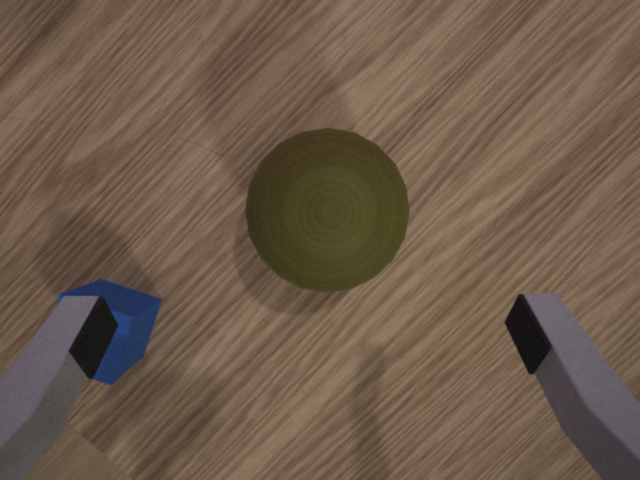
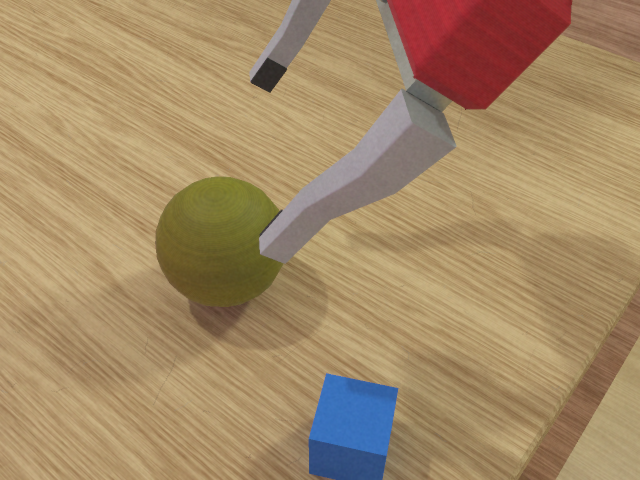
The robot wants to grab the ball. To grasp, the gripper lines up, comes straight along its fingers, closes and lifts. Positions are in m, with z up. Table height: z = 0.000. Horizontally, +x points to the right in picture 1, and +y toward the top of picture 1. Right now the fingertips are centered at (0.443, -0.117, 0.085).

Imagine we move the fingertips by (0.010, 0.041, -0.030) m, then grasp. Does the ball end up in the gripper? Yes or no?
No

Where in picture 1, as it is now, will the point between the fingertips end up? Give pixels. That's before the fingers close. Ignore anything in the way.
(346, 153)

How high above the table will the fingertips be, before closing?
0.054 m

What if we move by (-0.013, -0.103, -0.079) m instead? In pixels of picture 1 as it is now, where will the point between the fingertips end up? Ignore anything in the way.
(285, 479)

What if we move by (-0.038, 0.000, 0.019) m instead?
(113, 337)
